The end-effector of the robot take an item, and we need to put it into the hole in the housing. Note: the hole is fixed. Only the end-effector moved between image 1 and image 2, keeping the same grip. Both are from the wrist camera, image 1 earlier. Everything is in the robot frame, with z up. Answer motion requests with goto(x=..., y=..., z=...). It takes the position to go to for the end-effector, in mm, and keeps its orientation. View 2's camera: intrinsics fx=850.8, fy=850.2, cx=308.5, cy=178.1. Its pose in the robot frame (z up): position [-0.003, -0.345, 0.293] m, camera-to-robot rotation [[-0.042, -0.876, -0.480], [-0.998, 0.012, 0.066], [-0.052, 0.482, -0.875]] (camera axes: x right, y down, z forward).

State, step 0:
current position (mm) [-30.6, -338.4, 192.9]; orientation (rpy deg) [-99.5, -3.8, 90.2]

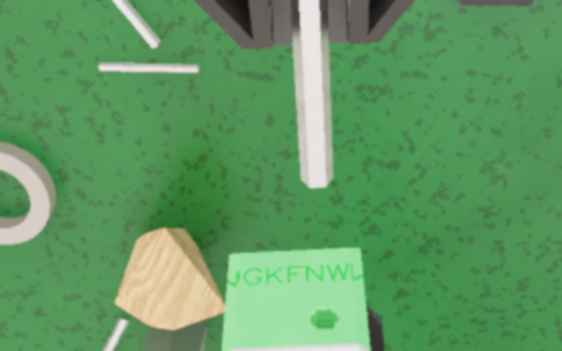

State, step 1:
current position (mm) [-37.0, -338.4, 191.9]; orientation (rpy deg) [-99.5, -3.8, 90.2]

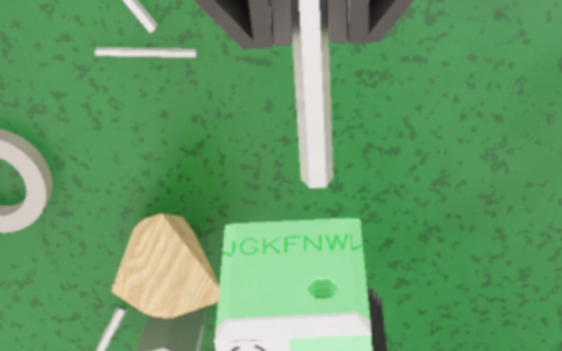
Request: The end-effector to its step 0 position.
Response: goto(x=-30.6, y=-338.4, z=192.9)

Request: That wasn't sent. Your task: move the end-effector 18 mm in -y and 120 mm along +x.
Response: goto(x=83.0, y=-356.4, z=191.9)
